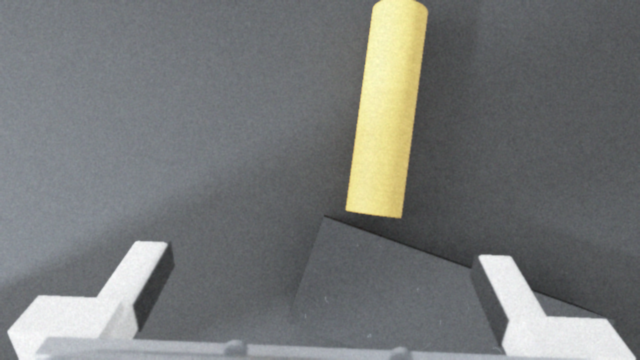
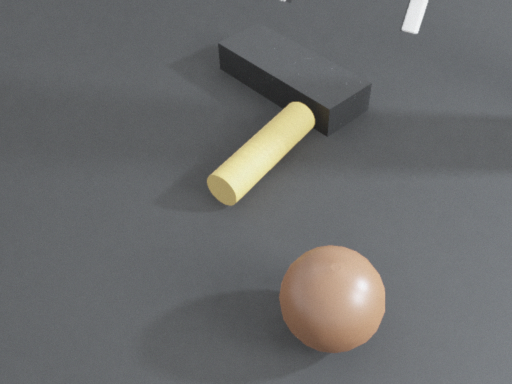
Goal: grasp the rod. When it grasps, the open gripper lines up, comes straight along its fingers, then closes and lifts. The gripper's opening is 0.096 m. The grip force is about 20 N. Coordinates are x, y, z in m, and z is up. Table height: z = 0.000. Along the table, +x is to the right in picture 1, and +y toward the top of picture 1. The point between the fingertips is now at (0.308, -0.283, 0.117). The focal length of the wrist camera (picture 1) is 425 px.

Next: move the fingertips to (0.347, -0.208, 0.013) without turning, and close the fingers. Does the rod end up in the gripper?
Yes

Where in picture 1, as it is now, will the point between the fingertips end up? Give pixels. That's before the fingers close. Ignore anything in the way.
(391, 101)
